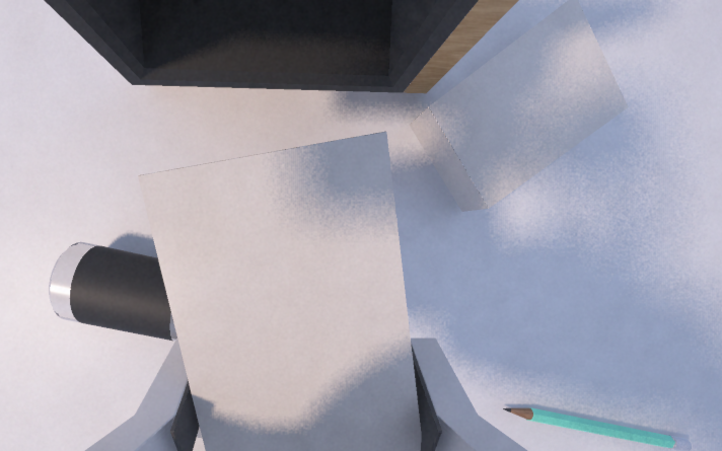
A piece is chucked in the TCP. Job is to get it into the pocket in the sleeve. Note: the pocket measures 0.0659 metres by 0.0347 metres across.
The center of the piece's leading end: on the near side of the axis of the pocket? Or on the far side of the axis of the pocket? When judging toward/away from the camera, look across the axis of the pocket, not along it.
Far side
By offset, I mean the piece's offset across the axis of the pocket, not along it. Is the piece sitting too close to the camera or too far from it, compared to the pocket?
Too far
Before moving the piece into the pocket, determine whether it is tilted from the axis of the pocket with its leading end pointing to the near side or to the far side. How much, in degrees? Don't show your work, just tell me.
Far side, 1 degree
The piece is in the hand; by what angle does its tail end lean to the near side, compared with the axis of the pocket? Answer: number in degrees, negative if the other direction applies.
1
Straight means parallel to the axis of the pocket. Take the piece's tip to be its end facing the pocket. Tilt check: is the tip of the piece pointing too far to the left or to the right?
left
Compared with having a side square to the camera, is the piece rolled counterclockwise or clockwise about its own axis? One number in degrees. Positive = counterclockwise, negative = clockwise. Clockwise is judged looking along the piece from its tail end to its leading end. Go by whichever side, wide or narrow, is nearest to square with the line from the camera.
4
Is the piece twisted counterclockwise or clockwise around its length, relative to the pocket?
Counterclockwise
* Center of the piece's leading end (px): (267, 165)
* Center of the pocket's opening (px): (265, 46)
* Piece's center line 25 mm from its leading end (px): (283, 256)
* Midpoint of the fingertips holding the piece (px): (306, 356)
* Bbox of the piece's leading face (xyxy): [137, 130, 386, 190]
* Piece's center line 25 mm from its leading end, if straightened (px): (268, 257)
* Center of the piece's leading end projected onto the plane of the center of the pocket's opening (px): (265, 72)
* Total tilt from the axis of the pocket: 10 degrees
